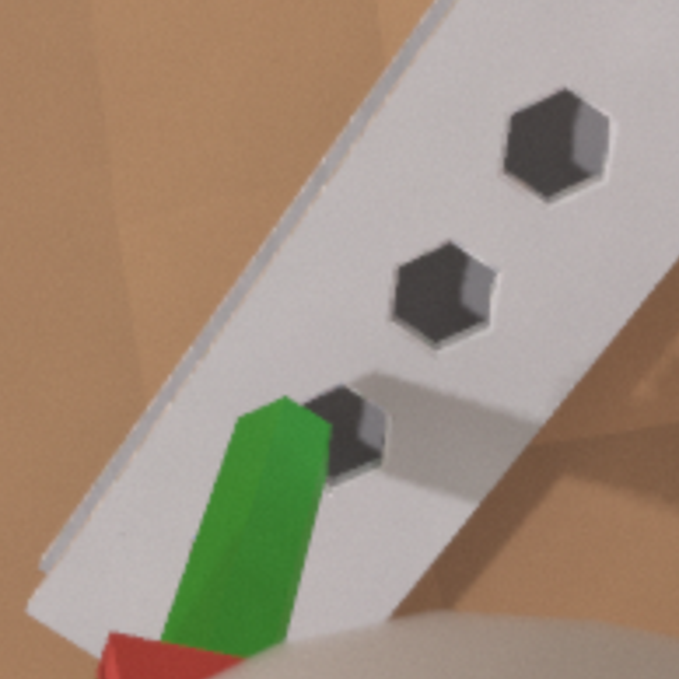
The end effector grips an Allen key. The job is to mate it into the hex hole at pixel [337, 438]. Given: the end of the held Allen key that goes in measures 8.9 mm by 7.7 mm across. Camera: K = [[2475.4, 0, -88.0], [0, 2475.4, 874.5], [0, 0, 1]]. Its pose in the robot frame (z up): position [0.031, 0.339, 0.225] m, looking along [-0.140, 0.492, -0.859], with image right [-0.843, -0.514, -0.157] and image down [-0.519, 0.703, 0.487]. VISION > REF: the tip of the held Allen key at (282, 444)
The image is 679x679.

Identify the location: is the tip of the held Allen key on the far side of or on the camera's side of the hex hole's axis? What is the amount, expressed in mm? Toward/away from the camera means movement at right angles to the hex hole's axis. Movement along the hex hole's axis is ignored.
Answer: camera's side, 3.3 mm

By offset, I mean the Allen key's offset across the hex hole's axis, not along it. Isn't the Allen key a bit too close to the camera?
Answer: Yes

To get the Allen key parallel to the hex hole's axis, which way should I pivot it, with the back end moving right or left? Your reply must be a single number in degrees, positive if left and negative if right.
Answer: -4

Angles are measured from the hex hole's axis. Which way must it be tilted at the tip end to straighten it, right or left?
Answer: left

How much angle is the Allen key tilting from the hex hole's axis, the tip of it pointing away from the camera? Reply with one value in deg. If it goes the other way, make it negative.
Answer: -1

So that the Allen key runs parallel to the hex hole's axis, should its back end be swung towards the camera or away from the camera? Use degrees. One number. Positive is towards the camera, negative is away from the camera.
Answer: 1

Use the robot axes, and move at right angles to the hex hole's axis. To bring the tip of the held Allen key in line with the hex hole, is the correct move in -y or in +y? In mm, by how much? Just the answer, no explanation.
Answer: +y, 0.3 mm

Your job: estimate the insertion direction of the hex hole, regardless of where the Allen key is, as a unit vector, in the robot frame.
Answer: [0.00, 0.00, -1.00]

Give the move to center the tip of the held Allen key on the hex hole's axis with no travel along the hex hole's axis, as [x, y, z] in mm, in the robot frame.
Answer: [-5.7, 0.3, 0.0]
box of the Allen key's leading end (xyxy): [241, 402, 324, 485]
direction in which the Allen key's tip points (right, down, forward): [0.23, -0.50, 0.83]

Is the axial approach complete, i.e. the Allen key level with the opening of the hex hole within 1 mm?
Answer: no
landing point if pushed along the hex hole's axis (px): (286, 400)
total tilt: 5 deg
